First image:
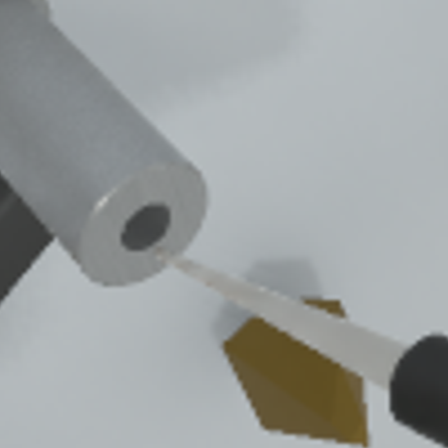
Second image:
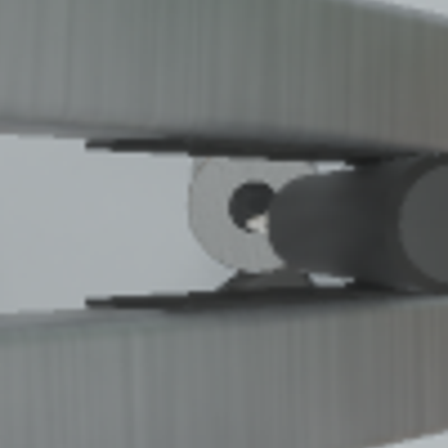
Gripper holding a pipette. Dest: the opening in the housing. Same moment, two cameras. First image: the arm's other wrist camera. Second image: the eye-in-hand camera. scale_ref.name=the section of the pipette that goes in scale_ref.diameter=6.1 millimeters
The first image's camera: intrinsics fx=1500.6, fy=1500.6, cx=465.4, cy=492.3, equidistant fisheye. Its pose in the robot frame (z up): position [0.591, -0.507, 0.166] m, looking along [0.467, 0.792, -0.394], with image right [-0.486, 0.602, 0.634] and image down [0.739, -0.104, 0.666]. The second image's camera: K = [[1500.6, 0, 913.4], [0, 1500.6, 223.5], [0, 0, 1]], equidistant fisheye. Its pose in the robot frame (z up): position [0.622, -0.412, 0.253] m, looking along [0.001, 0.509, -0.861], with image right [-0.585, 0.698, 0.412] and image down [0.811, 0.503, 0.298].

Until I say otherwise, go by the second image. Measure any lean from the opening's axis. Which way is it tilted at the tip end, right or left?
left
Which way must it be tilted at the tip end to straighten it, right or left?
right
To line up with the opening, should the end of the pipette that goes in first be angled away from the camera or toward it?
toward
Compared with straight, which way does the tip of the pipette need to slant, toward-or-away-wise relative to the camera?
Toward the camera
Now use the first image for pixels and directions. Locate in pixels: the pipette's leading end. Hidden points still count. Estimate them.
[158, 252]
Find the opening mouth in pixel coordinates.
[146, 227]
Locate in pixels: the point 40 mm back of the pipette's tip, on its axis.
[371, 355]
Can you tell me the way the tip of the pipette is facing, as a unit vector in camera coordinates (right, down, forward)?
[-0.73, -0.39, 0.55]
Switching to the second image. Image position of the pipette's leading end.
[251, 223]
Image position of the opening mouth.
[254, 207]
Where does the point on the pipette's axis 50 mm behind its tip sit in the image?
[315, 223]
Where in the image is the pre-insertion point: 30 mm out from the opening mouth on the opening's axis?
[256, 276]
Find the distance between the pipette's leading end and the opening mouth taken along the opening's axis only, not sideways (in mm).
3.5 mm
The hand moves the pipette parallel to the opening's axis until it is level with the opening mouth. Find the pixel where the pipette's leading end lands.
[251, 216]
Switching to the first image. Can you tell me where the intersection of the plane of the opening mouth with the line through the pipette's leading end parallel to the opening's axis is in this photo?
[143, 236]
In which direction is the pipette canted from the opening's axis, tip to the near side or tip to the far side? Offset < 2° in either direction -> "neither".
far side
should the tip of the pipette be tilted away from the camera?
no
